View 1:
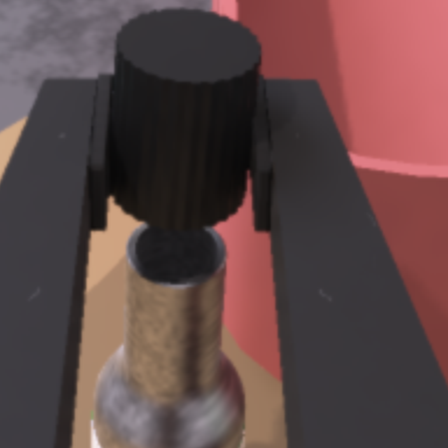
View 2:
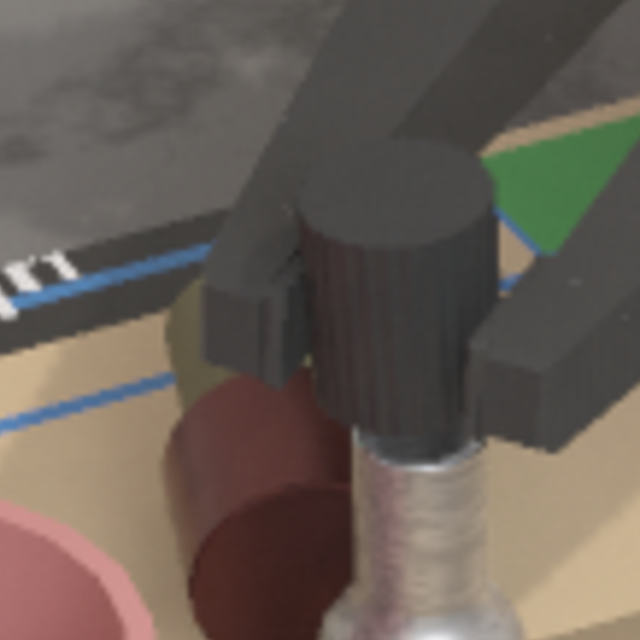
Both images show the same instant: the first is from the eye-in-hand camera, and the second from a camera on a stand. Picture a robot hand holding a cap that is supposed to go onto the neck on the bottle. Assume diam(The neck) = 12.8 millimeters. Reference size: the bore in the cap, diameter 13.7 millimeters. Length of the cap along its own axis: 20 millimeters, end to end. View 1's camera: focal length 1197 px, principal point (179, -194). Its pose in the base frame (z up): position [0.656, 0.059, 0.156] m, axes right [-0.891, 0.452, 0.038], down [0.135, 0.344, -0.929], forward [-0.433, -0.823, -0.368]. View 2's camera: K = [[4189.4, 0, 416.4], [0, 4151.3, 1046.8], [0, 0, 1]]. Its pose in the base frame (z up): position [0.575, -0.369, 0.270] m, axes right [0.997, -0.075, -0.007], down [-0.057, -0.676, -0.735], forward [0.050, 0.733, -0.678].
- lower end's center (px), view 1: (176, 184)
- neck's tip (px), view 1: (176, 248)
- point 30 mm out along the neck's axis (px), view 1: (186, 44)
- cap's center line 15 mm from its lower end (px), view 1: (185, 81)
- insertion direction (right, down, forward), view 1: [-0.04, 0.93, 0.37]
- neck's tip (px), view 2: (420, 428)
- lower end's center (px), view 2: (409, 381)
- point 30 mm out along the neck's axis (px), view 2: (418, 145)
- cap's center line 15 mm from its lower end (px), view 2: (399, 242)
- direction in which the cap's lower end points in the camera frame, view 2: [0.06, 0.71, 0.70]
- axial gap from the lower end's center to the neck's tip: 0.007 m
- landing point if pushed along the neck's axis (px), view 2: (410, 447)
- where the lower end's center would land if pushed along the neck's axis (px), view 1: (174, 231)
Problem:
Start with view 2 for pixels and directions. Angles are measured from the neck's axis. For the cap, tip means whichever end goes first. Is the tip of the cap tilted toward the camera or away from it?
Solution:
away
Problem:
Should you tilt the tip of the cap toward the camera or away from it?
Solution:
toward
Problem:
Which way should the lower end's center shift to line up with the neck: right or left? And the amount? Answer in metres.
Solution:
0.001 m right
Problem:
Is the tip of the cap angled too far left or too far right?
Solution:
Too far right
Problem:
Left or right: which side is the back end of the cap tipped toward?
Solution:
Left
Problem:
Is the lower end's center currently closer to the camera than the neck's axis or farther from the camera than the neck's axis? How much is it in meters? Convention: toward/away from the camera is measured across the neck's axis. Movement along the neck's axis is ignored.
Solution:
0.003 m closer
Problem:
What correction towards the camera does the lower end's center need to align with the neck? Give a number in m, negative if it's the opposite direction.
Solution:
-0.003
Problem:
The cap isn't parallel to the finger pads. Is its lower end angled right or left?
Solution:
right
